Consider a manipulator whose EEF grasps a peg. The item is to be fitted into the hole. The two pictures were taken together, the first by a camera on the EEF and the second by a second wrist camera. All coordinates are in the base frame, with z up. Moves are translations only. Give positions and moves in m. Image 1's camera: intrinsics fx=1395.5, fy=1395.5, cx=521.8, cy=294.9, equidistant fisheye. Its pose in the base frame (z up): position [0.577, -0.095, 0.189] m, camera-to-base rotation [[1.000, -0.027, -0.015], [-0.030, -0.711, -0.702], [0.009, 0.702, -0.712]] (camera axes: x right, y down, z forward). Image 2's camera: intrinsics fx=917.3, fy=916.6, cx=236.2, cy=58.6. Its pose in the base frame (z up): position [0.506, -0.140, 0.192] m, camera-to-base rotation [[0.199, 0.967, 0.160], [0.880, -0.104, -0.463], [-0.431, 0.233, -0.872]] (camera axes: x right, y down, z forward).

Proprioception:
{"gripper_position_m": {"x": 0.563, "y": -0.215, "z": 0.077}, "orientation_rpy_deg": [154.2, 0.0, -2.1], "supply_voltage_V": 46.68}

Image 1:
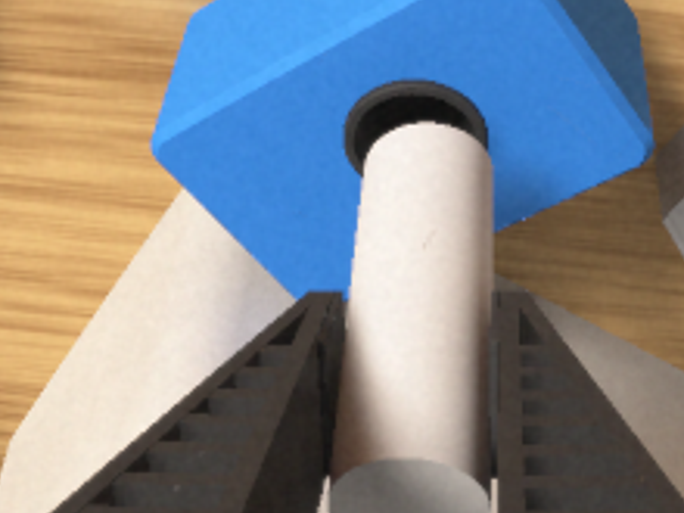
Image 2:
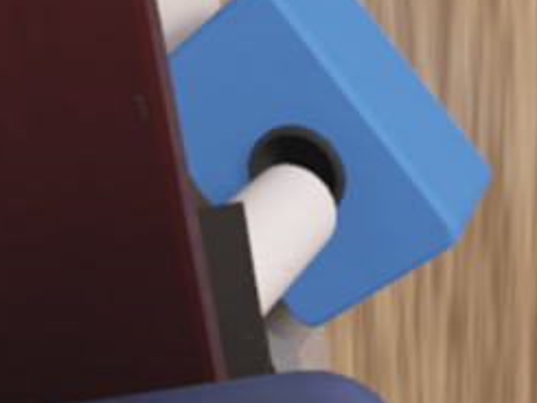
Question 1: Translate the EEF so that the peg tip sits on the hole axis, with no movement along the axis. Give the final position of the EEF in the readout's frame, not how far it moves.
{"x": 0.560, "y": -0.219, "z": 0.077}
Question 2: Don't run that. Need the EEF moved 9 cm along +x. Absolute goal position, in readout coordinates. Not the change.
{"x": 0.653, "y": -0.215, "z": 0.077}
